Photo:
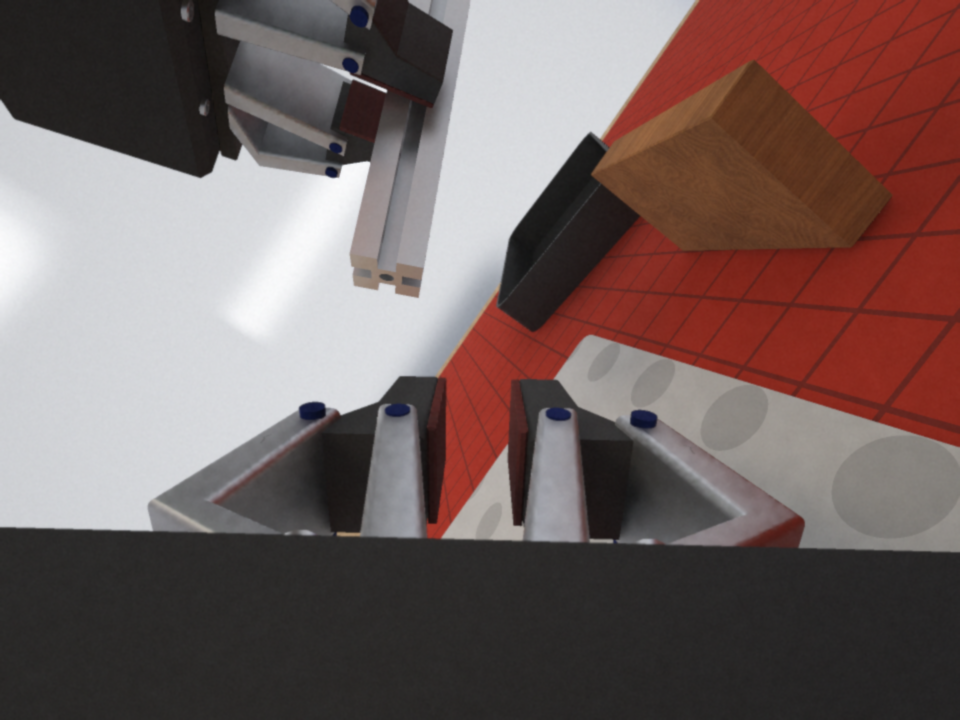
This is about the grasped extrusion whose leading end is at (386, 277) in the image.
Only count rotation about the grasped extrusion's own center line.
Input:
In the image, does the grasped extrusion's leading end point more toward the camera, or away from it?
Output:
toward

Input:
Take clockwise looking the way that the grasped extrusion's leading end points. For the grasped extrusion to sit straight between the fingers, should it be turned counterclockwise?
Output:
yes

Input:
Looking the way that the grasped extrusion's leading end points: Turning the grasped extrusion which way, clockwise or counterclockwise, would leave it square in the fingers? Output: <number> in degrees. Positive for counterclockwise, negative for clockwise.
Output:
12
